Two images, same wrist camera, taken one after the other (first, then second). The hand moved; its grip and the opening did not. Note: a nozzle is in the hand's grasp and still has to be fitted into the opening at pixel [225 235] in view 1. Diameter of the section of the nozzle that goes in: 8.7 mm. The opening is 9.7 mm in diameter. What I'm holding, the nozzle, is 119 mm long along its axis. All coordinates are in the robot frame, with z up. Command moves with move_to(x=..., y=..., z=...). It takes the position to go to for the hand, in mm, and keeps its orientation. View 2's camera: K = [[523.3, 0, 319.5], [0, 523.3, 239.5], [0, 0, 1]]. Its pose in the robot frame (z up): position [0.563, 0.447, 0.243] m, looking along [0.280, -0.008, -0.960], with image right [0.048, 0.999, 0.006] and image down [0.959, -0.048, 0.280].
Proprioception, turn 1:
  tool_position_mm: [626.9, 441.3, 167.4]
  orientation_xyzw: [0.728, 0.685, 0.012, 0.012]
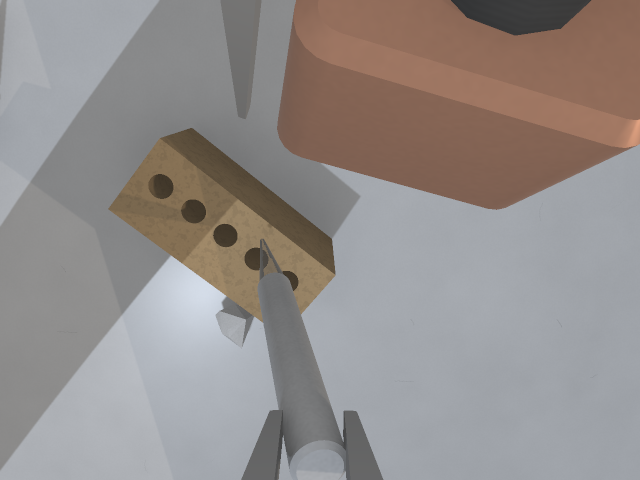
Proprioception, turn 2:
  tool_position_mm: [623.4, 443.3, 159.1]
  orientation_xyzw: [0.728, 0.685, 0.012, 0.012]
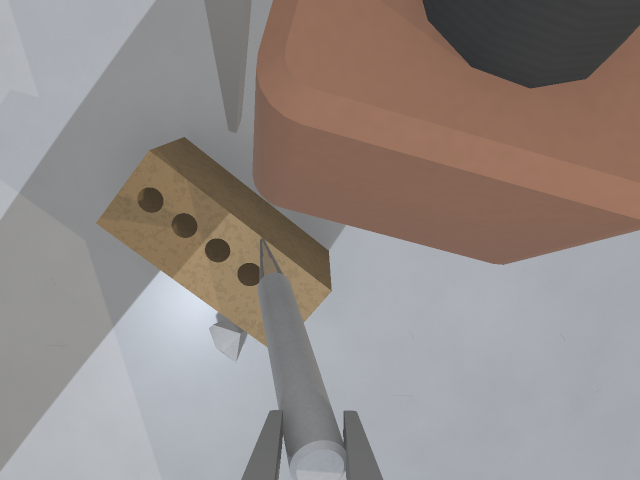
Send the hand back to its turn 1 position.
move_to(x=626.9, y=441.3, z=167.4)

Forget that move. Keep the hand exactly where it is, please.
move_to(x=623.4, y=443.3, z=159.1)
